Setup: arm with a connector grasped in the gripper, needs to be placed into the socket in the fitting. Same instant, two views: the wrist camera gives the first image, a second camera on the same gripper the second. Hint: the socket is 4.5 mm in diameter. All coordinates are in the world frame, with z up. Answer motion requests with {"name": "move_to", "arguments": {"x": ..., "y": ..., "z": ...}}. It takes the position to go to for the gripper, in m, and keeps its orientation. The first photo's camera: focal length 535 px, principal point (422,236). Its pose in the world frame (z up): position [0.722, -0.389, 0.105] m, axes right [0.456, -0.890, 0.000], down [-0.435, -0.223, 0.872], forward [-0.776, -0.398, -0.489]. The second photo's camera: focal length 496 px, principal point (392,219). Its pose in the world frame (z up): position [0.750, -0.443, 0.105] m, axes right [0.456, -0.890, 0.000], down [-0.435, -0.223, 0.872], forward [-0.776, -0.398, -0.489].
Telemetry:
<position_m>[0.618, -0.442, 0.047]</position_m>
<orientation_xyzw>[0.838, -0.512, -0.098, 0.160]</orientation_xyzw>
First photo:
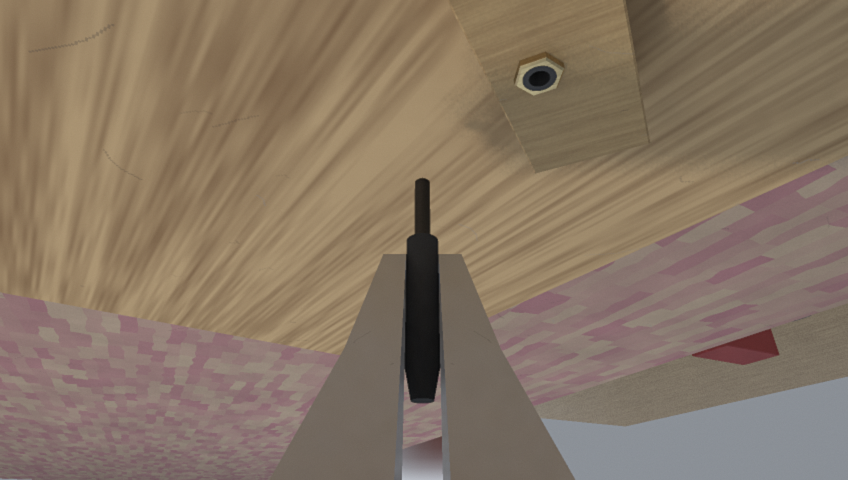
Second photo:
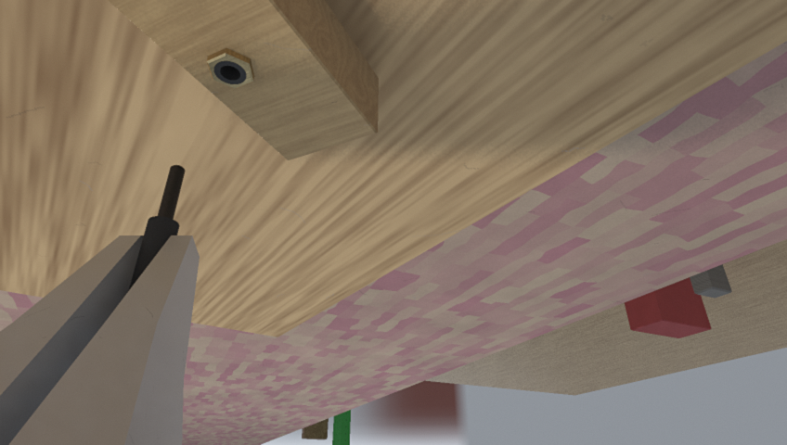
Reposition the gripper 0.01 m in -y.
{"name": "move_to", "arguments": {"x": 0.618, "y": -0.452, "z": 0.047}}
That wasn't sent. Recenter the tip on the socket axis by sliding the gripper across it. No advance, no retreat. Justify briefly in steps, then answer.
Now at [0.618, -0.442, 0.047]
Move by [0.042, -0.006, 0.000]
x: 0.618 + 0.042 = 0.660
y: -0.442 - 0.006 = -0.448
z: 0.047 + 0.000 = 0.047
=> {"name": "move_to", "arguments": {"x": 0.660, "y": -0.448, "z": 0.047}}
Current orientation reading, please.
[0.838, -0.512, -0.098, 0.160]
